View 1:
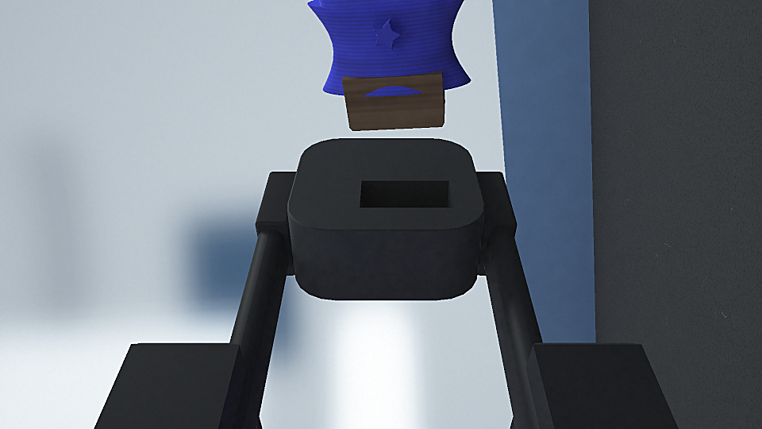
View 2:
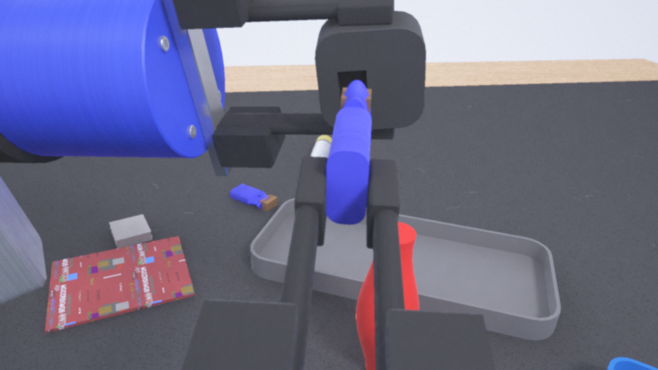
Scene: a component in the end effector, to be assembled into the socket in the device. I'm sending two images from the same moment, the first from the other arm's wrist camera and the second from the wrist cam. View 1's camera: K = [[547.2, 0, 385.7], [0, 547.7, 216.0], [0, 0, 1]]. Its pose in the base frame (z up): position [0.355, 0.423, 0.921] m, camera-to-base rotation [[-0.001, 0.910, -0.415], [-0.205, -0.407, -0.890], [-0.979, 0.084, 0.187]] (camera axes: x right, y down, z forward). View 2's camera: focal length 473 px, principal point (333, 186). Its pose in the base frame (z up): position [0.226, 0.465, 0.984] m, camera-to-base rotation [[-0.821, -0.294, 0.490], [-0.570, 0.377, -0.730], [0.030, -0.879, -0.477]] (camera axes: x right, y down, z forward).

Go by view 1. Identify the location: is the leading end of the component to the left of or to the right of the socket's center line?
Left
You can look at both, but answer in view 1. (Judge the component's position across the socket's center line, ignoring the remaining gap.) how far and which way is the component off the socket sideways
1.6 mm left
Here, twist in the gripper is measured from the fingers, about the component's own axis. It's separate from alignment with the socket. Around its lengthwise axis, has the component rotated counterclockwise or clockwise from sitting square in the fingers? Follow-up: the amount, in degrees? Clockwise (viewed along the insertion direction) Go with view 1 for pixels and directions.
0°
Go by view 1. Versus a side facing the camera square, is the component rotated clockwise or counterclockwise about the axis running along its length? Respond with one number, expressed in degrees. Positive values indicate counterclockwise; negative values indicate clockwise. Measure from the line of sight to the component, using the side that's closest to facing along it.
-7
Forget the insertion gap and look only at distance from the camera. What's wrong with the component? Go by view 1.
Too far from the camera.
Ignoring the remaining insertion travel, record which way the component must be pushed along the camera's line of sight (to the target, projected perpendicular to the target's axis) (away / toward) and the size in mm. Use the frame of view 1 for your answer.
Toward, 1.2 mm
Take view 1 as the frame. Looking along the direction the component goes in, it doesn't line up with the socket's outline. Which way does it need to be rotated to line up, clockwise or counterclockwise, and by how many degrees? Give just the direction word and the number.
counterclockwise 6
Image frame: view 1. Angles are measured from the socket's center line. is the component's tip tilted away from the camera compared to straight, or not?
yes
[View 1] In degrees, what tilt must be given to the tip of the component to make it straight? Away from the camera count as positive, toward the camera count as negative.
-2°
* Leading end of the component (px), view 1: (398, 118)
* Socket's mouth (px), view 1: (406, 193)
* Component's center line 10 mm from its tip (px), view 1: (393, 62)
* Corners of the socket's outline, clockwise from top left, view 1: (361, 180), (449, 180), (454, 207), (359, 207)
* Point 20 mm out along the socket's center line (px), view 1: (408, 91)
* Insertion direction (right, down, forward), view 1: [0.00, 0.83, 0.56]
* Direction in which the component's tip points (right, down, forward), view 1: [0.10, 0.81, 0.58]
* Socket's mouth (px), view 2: (353, 94)
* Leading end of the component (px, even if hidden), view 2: (356, 111)
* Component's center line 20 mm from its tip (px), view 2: (352, 140)
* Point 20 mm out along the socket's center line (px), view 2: (352, 125)
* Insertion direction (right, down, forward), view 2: [0.05, -0.62, 0.78]
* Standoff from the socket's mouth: 14.6 mm
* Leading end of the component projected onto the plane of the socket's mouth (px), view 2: (356, 90)
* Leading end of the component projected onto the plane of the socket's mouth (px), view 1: (397, 190)
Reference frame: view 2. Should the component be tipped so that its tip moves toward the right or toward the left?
Its tip should move toward the left.
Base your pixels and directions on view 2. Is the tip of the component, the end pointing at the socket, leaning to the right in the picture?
Yes
